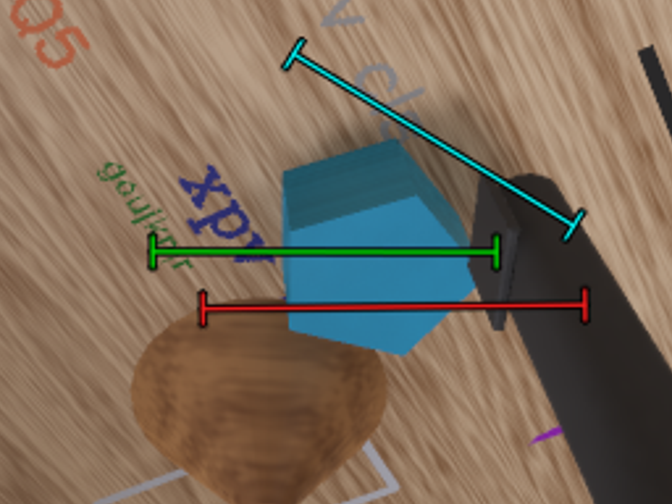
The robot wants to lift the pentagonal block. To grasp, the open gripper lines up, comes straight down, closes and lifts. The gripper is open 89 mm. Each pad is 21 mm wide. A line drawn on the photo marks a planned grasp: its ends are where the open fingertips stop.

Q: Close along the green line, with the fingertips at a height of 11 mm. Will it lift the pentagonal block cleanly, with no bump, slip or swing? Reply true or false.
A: true
